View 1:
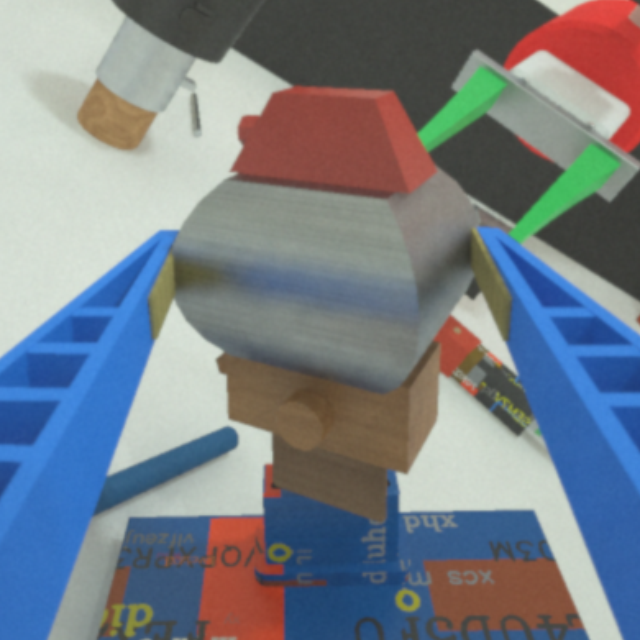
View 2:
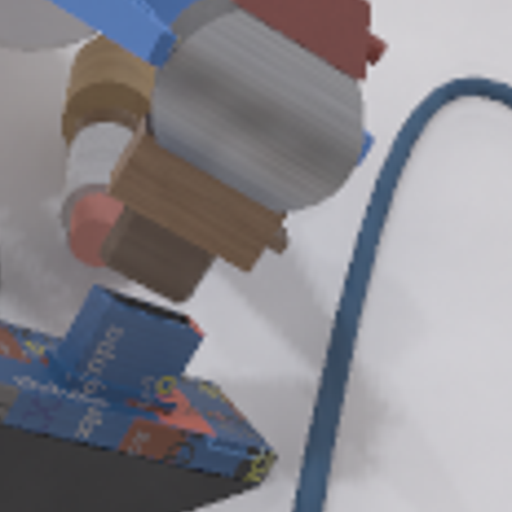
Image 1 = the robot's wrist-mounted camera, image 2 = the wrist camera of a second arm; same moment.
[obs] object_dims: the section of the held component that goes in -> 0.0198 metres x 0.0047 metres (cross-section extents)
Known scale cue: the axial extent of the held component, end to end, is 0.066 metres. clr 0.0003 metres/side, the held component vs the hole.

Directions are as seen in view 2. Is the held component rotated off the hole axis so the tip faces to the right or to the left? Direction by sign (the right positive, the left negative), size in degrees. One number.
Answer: -2
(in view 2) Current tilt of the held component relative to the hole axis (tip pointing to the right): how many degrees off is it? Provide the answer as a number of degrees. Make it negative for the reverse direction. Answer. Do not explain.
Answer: -2
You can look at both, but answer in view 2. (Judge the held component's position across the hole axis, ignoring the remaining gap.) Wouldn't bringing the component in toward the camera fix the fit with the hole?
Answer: Yes
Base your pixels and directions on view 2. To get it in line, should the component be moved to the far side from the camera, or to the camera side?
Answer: To the camera side, 5 mm.
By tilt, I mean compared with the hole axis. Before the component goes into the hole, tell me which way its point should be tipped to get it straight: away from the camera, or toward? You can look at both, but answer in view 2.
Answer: Toward
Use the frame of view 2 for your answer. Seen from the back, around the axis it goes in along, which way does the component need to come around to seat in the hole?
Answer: Counterclockwise
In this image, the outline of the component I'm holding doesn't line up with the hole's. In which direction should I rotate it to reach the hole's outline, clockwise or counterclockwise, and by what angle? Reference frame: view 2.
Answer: Counterclockwise, 28°.
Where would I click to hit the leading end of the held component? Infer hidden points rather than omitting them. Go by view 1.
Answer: (332, 495)
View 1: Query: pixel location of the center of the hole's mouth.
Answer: (329, 476)
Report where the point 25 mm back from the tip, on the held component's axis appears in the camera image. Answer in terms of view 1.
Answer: (332, 354)
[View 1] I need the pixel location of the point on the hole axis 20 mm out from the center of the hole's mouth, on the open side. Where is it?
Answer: (328, 376)
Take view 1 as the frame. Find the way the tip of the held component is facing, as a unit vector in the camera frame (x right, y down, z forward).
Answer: [0.02, 0.97, 0.23]
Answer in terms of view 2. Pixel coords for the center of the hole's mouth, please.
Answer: (151, 309)
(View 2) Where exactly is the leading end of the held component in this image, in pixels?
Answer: (142, 281)
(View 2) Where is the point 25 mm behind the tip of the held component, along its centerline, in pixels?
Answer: (210, 172)
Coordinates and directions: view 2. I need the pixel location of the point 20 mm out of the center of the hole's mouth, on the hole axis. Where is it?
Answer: (204, 217)
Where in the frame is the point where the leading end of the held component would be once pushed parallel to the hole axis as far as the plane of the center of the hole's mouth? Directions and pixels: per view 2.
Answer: (136, 291)
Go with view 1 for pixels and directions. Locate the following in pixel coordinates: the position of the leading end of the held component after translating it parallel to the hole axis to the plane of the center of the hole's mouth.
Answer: (332, 506)
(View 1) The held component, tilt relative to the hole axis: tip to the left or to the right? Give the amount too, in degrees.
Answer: 1 deg left
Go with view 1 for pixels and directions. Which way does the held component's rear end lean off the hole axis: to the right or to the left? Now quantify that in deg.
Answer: 1 deg right
